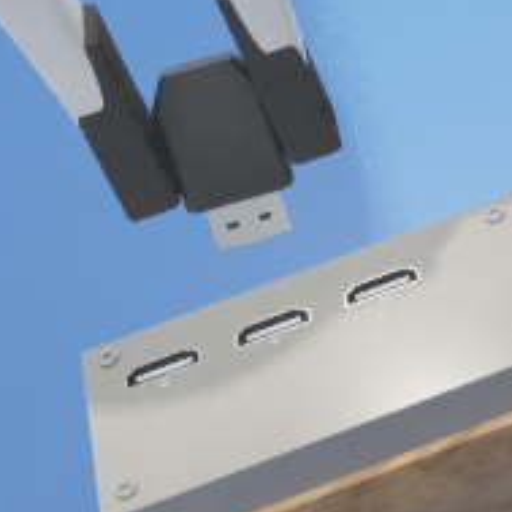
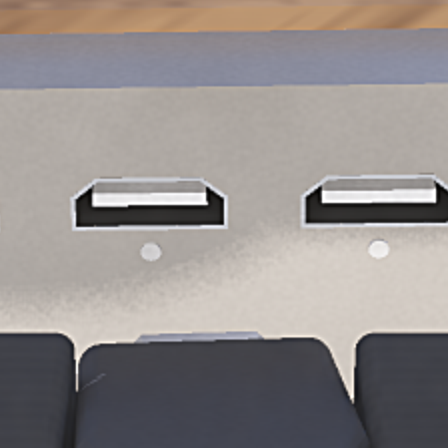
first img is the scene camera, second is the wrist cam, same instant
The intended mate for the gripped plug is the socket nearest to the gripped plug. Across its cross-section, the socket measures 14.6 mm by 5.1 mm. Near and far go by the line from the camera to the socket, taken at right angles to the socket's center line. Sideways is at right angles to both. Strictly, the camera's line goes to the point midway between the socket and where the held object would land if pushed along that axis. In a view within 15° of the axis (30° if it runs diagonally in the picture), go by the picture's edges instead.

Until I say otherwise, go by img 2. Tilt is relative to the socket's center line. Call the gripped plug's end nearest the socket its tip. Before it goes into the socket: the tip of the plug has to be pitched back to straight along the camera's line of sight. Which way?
Toward the lens

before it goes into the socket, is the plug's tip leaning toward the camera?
no

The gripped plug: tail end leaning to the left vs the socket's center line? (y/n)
No

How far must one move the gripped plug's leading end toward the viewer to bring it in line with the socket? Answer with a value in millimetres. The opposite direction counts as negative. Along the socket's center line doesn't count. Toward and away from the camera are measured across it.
1

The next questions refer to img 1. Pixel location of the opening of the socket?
[272, 325]

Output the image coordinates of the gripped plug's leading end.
[256, 237]

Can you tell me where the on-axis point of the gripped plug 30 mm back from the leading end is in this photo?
[206, 92]

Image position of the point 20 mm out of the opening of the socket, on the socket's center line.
[235, 254]

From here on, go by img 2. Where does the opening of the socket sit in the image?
[149, 203]

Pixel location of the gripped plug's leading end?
[199, 357]

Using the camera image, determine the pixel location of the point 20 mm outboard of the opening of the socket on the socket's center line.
[139, 329]

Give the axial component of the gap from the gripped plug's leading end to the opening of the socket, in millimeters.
23 mm

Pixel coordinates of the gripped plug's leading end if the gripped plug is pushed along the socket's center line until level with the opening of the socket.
[202, 211]

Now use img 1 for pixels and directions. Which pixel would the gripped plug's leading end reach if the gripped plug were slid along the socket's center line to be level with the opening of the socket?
[298, 319]
